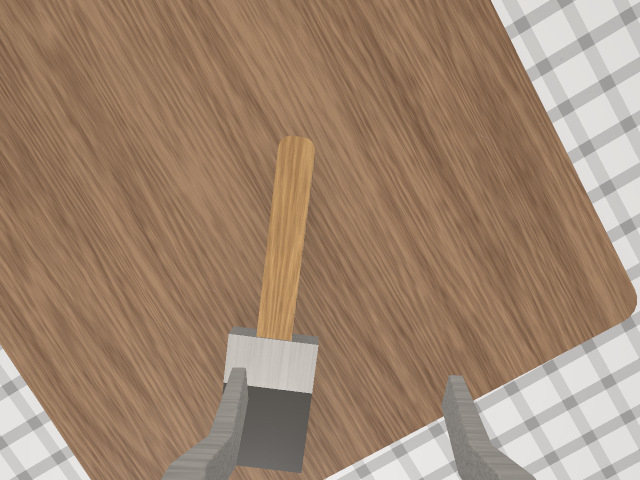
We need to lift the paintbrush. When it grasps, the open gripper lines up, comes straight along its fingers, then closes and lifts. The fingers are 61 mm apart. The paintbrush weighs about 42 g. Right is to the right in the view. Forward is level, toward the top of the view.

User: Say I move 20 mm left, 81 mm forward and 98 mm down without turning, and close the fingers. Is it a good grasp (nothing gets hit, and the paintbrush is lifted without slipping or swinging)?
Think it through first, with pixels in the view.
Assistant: Open fingertips: (235, 146) and (357, 151)
Their height above the table: 5 mm
Way in: clear.
The fingers overlap it by 11 mm from their tips.
Width at the pads: 18 mm
Once gripped, the pads press on it head-on.
Weight: about 42 g
Center of mass: (274, 337)
The pads can hold that.
Answer: Yes

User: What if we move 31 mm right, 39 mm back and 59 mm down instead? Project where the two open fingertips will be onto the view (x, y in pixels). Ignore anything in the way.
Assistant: (340, 411) and (476, 416)

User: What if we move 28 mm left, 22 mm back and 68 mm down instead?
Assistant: (210, 367) and (342, 371)

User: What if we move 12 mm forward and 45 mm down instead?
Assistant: (264, 308) and (415, 313)

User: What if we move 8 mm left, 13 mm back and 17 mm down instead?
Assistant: (231, 398) and (406, 405)

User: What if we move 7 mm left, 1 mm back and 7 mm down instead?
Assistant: (228, 378) and (415, 385)

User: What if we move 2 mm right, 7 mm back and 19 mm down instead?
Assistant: (260, 378) and (433, 384)
